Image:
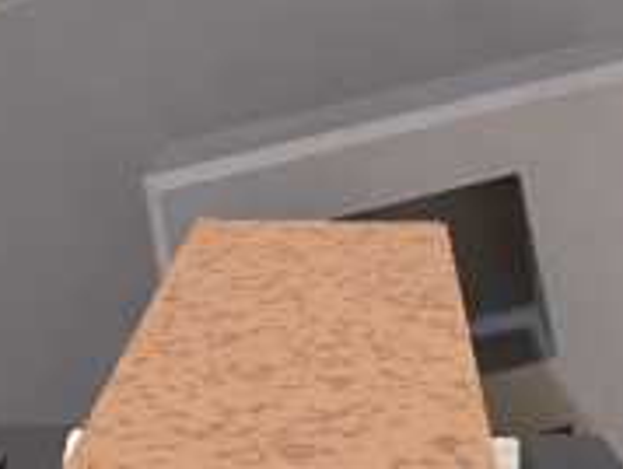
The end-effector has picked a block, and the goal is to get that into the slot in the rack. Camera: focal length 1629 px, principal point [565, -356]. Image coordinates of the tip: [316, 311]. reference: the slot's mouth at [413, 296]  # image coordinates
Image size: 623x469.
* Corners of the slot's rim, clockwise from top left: [267, 235], [519, 171], [558, 357], [303, 426]
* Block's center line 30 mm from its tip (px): [300, 430]
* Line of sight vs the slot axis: 13°
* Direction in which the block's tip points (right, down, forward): [-0.11, 0.15, 0.98]

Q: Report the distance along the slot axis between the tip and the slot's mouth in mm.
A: Can't tell exactly when looking along the axis: about 0 to 13 mm. A side view would help.
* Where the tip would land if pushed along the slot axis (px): [317, 306]
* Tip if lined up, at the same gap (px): [414, 302]

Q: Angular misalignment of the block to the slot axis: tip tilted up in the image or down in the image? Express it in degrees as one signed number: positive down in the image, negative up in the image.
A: 0

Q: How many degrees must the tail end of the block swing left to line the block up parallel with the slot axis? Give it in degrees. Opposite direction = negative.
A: -1

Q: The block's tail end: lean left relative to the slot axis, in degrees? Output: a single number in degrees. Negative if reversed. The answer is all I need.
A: 1

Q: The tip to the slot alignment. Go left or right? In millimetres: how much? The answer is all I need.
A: Right, 8 mm

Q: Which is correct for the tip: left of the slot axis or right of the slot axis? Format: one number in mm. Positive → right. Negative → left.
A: -8

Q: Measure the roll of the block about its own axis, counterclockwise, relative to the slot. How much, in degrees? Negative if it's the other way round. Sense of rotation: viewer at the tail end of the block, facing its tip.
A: -15

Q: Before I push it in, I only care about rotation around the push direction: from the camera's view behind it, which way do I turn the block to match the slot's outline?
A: Counterclockwise
